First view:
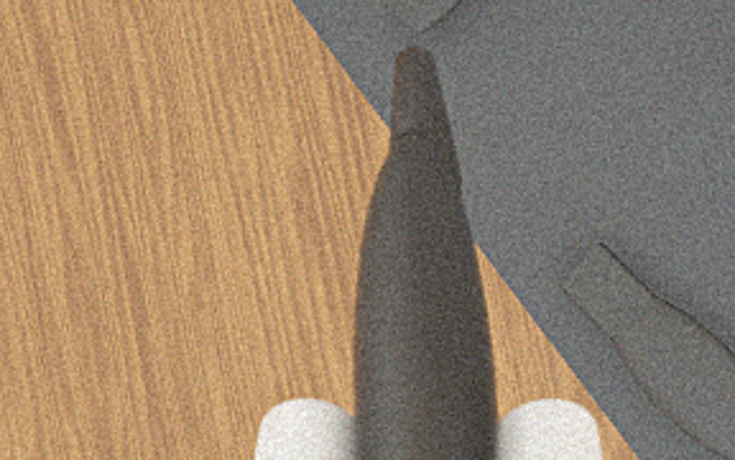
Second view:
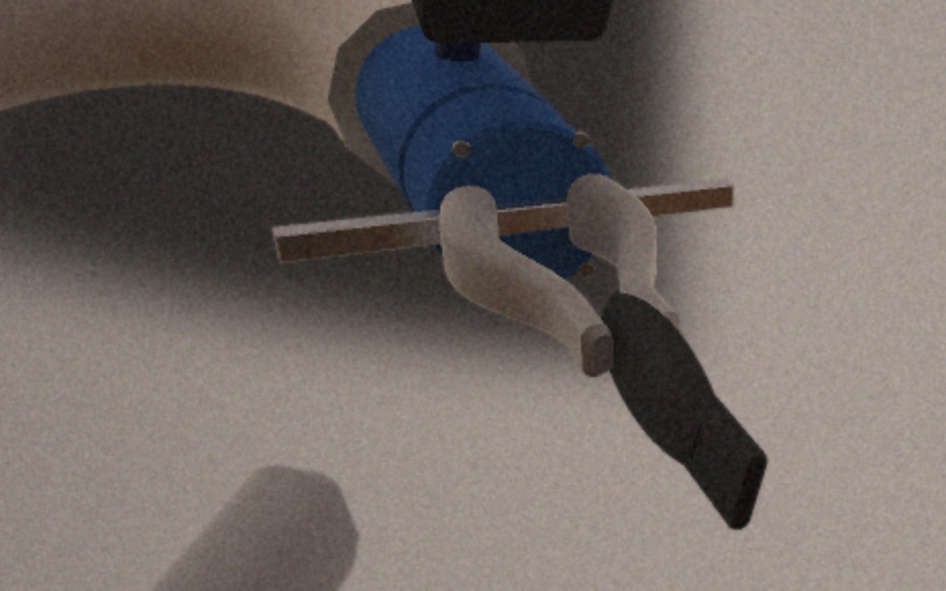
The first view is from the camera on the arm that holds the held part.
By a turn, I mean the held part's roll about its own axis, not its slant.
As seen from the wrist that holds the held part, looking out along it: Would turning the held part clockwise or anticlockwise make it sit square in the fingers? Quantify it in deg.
13° clockwise
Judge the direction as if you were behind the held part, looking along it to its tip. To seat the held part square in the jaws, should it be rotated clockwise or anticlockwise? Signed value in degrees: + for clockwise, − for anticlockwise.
+13
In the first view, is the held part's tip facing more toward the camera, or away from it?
away
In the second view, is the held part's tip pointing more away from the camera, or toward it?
toward
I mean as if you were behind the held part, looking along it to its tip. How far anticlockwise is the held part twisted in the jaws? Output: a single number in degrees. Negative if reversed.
+13
